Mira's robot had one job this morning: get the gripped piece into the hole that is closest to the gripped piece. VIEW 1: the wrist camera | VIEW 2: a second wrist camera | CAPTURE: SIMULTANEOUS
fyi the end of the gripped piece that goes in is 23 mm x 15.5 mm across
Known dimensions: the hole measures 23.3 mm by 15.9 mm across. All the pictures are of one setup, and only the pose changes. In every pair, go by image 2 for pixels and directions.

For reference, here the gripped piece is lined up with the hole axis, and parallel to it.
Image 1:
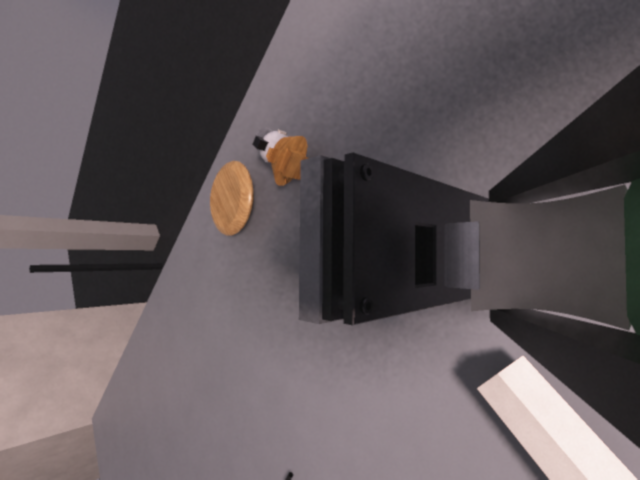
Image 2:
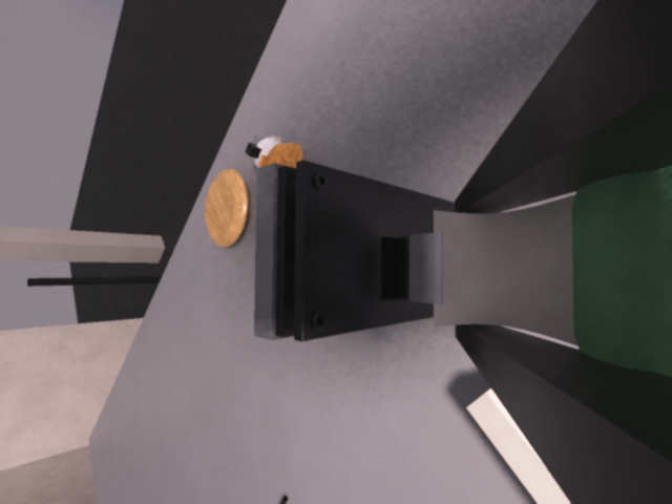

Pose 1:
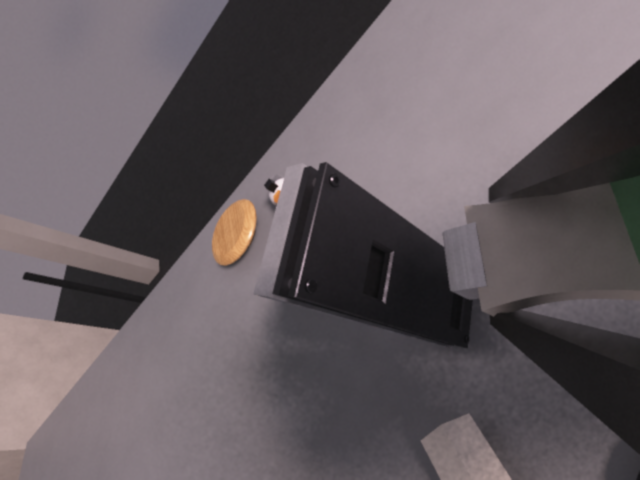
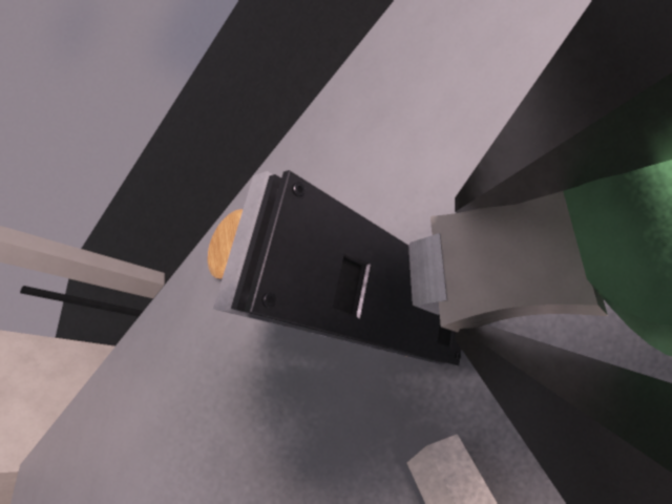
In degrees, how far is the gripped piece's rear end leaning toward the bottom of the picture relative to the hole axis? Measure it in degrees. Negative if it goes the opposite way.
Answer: -14

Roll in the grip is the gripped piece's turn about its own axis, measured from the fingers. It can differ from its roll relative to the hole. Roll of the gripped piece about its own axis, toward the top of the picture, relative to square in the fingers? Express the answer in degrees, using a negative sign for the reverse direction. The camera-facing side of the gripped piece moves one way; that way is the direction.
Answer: 16

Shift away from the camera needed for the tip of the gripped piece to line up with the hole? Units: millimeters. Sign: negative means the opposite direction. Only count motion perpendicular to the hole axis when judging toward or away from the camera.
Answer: 3.2

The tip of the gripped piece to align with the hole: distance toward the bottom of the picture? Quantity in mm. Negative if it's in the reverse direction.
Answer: 3.7

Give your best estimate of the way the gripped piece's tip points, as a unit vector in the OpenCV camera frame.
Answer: [-0.74, 0.25, 0.63]

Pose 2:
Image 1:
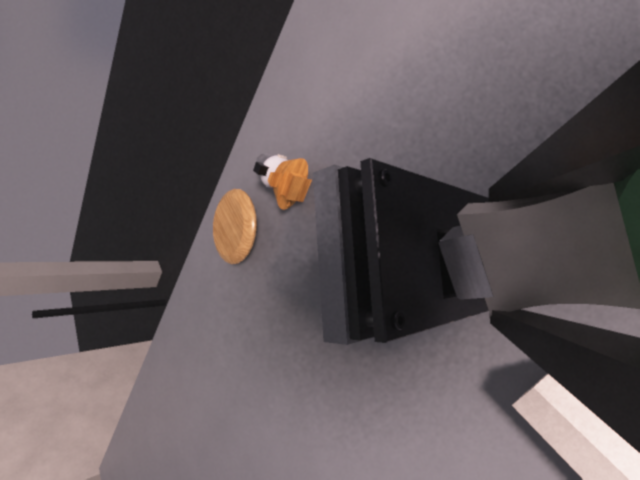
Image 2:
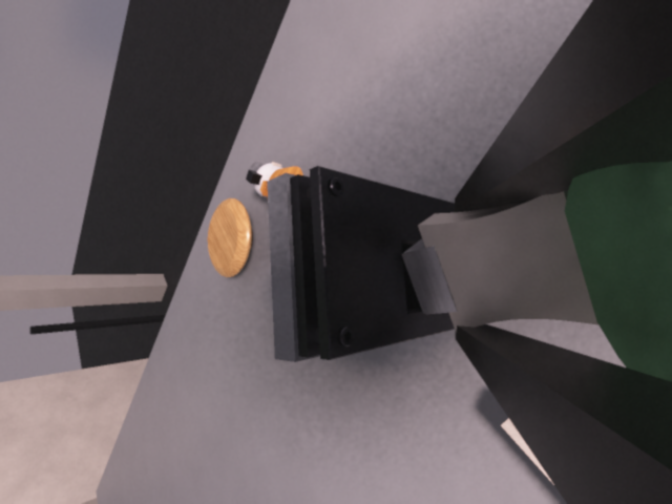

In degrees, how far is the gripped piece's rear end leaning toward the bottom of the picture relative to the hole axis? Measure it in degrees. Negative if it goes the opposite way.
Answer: -4

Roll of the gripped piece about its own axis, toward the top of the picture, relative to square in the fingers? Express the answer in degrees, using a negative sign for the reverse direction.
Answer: -22

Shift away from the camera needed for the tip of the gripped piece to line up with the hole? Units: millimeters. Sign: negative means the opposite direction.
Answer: 0.0

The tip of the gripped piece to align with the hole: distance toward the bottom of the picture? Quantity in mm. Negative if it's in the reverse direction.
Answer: 0.1

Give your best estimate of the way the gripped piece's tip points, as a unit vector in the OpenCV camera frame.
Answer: [-0.73, 0.19, 0.65]

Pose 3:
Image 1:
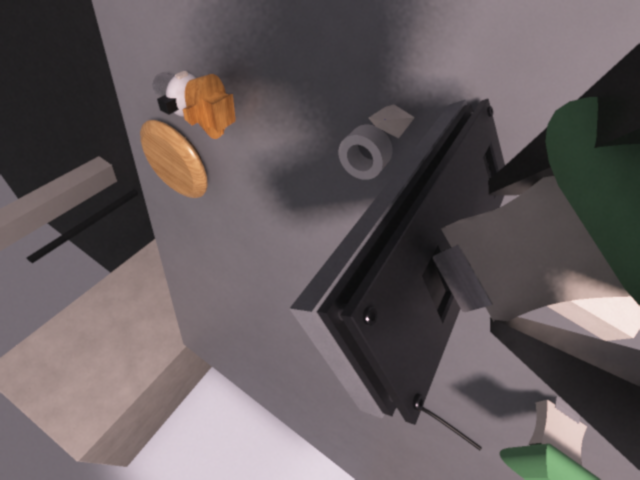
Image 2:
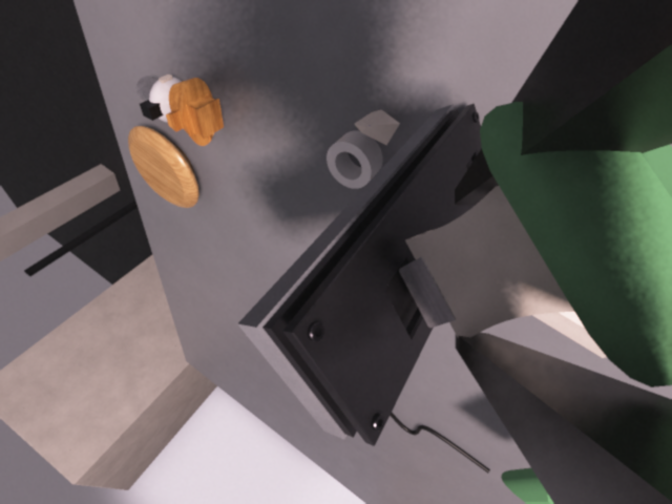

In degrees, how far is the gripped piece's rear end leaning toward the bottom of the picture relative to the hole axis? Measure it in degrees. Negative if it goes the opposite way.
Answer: -19

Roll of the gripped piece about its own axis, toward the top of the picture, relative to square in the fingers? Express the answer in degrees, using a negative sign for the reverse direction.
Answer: -18

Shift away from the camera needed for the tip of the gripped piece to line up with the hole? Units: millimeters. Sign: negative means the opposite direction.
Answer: -2.7

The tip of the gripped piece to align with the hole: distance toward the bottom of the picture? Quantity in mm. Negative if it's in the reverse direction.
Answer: 2.9

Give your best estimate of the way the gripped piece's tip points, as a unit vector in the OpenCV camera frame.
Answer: [-0.50, 0.39, 0.77]
